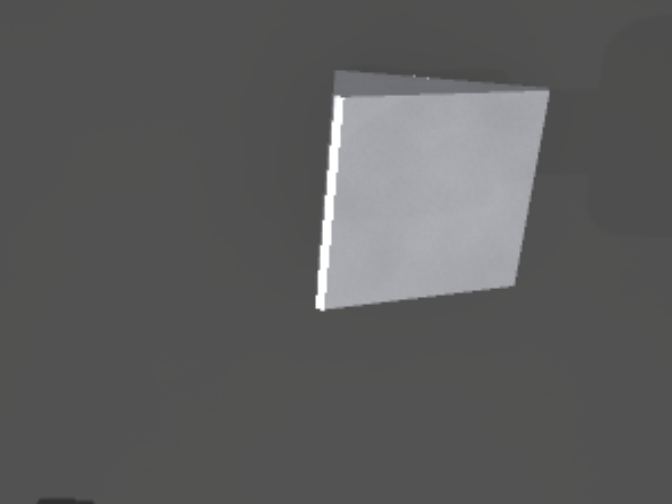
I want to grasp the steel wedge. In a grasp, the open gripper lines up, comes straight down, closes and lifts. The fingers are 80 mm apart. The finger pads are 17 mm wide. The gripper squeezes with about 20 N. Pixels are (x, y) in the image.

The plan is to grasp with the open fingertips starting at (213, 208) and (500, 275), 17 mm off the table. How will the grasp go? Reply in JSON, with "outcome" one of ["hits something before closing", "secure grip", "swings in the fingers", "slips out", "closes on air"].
{"outcome": "slips out"}
